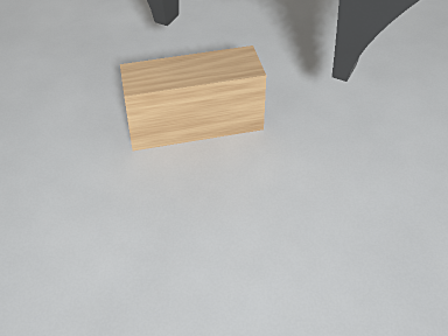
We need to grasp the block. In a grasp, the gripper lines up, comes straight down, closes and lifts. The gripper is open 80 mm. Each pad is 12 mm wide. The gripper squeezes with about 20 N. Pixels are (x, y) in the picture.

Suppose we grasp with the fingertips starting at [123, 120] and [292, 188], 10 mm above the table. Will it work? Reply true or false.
false
